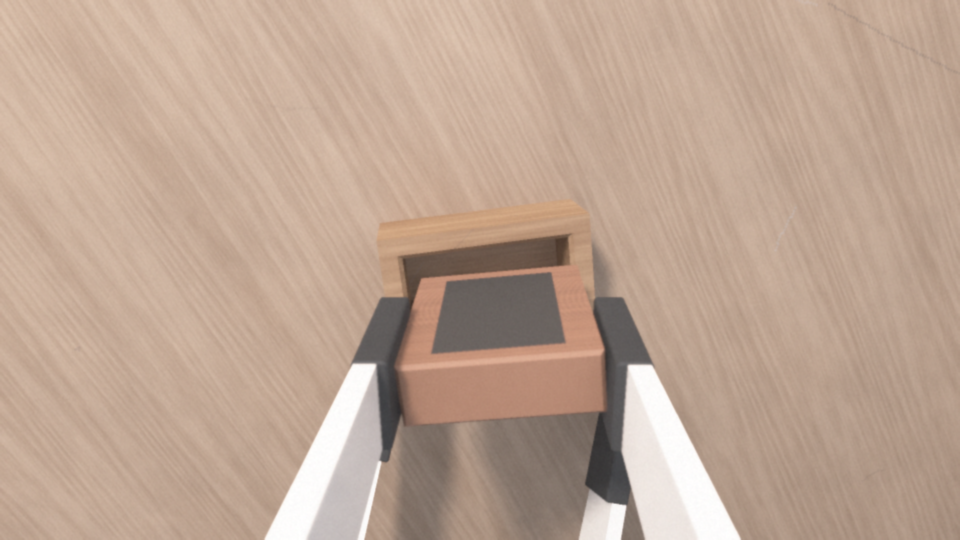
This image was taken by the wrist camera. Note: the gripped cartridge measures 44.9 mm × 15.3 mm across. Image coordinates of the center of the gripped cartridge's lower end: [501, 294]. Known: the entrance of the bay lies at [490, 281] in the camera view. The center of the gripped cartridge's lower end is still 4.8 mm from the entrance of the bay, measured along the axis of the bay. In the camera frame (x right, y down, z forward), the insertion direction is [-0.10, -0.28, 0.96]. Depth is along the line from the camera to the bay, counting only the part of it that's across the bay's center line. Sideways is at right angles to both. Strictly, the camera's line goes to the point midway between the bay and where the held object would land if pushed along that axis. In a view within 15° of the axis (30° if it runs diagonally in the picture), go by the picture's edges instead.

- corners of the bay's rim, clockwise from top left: [402, 259], [569, 237], [573, 301], [411, 323]
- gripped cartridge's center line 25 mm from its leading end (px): [501, 331]
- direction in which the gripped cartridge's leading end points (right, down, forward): [0.03, -0.34, 0.94]
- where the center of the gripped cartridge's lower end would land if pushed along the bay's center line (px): [499, 289]
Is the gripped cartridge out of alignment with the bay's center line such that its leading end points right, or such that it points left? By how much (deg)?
9° right
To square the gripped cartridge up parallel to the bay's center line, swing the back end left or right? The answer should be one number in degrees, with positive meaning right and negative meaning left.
+9
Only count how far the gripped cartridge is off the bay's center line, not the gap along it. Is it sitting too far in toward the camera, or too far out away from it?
Too far out away from it
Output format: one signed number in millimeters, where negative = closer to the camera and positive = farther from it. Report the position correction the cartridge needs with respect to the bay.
-3.7
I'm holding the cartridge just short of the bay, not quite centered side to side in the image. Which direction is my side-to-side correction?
Leftward.
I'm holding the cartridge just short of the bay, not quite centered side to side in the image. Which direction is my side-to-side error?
Rightward.
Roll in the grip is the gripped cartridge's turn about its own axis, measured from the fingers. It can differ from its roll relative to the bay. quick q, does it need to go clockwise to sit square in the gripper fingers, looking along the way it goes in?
yes
